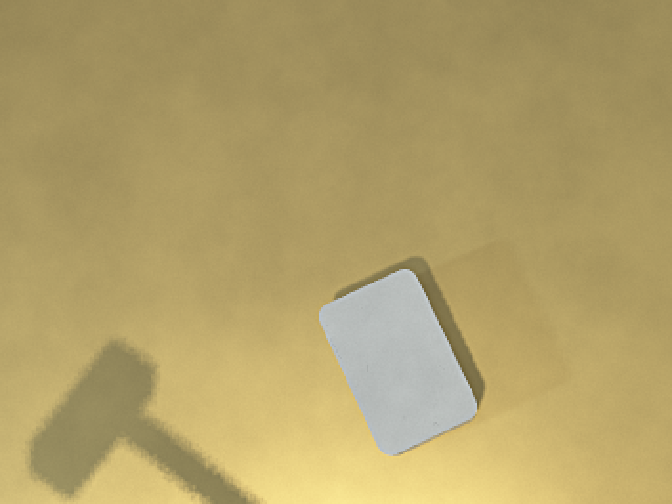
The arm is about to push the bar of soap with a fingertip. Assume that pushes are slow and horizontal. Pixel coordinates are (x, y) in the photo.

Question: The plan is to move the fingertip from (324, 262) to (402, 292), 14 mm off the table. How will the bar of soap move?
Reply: It slides, and turns clockwise by about 25° (seen from above).
